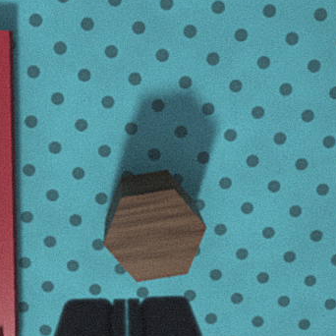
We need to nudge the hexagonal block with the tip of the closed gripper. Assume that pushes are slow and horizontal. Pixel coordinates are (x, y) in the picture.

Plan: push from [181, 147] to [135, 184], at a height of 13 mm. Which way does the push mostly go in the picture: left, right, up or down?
left

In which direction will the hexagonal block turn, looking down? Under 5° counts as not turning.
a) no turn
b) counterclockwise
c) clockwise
b
